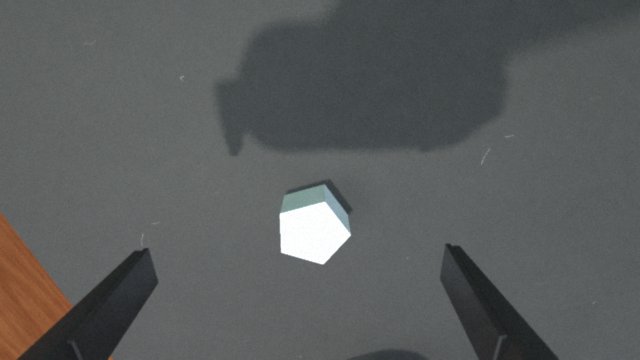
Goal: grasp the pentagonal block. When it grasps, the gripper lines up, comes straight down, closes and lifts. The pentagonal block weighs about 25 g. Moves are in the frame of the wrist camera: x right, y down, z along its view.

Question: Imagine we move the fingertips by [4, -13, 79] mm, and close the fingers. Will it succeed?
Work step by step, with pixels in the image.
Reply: Open fingertips: [228, 209] and [398, 206]
Their height above the table: 13 mm
Way in: clear.
The fingers overlap it by 11 mm from their tips.
Width at the pads: 36 mm
Once gripped, the pads press on it about 20° from head-on.
Weight: about 25 g
Center of mass: [312, 223], 12 mm horizontally from the middle of where it's gripped
The pads can hold that.
Answer: Yes

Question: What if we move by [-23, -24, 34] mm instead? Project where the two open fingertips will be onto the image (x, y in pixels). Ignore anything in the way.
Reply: [141, 194] and [363, 190]

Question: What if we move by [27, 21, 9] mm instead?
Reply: [237, 314] and [505, 311]

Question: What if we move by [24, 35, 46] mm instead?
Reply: [250, 311] and [455, 308]

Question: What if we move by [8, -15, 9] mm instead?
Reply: [186, 220] and [452, 215]

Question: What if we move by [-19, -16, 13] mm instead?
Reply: [122, 216] and [379, 212]

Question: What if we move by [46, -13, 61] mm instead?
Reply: [297, 211] and [485, 208]

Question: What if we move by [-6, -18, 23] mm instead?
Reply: [168, 208] and [408, 204]
